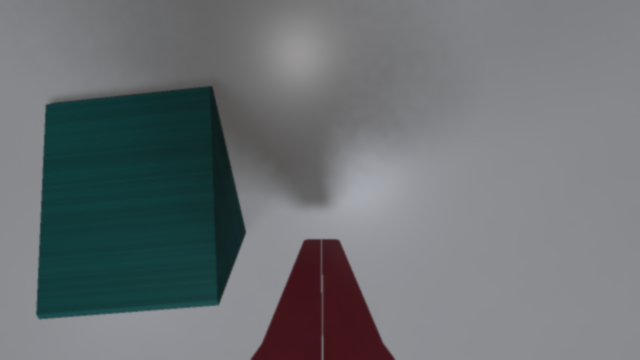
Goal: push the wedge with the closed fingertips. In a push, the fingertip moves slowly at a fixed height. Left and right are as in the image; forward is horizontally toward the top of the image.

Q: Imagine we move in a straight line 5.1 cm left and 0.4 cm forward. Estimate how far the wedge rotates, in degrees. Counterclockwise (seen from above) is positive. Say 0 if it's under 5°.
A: -16

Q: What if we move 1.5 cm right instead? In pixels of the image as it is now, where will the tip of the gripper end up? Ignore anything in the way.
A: (365, 243)

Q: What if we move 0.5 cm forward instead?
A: (321, 230)
